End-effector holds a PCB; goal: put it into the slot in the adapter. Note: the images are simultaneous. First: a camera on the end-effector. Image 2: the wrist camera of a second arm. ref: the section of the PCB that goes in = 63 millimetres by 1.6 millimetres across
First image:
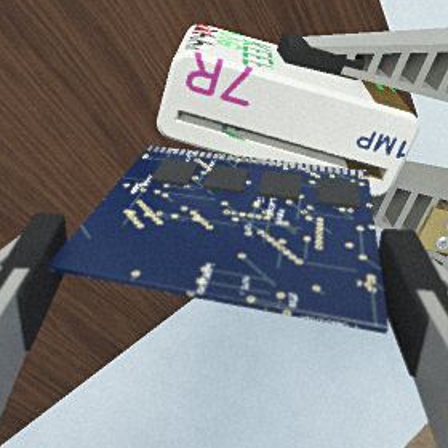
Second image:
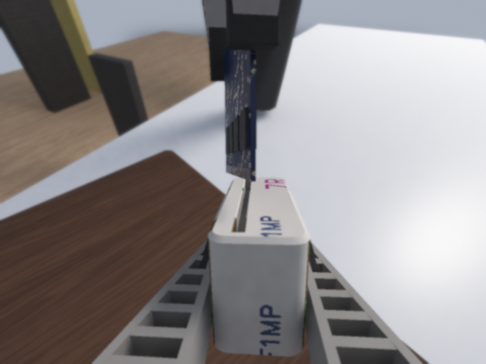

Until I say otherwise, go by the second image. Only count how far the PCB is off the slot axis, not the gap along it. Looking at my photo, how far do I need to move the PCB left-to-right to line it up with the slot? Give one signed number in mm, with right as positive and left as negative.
+3.2 mm
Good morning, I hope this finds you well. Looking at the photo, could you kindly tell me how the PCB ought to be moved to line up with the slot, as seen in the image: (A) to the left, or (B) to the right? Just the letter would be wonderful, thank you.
B
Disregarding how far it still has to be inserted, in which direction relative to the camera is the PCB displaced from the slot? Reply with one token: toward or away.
away
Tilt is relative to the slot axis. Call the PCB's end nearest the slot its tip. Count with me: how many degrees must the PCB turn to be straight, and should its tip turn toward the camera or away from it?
8.9 degrees, away from the camera.
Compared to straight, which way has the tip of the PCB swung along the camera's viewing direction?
Toward the camera
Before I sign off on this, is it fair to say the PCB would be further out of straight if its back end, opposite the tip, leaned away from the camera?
Yes
